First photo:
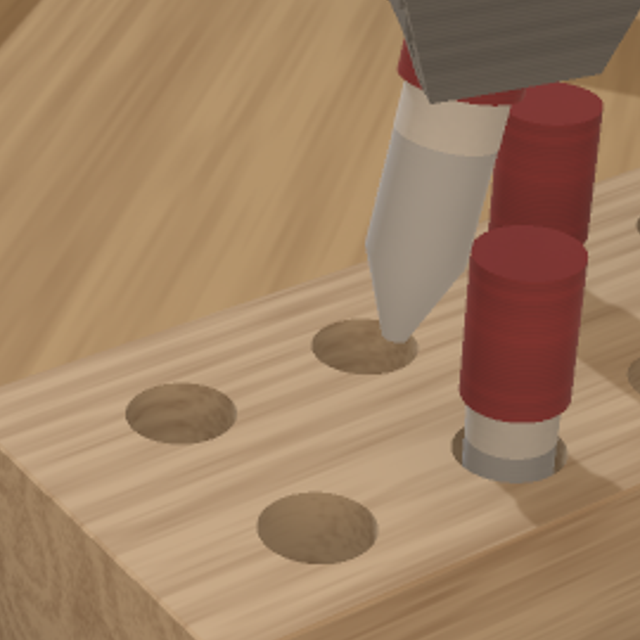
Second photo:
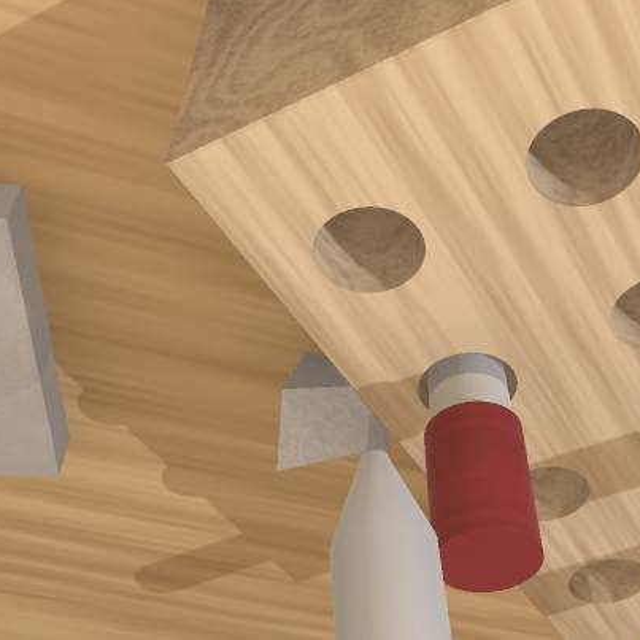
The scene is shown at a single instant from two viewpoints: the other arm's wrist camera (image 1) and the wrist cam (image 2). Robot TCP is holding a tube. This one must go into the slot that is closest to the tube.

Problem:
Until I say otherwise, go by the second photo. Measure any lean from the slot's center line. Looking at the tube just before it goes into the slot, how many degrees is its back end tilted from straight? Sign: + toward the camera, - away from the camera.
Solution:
-11°
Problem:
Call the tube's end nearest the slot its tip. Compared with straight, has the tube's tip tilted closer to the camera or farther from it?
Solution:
Closer to the camera.
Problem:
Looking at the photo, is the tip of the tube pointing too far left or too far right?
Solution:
It's pointing too far left.
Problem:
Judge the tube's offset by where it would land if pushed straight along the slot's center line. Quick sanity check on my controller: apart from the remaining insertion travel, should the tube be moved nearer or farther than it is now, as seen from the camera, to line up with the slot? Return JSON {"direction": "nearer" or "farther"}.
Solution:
{"direction": "nearer"}
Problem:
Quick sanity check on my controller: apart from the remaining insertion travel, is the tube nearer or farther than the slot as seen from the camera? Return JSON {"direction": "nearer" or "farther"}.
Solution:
{"direction": "farther"}
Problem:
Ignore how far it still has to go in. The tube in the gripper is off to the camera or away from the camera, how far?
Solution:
Away from the camera, 5.9 mm.
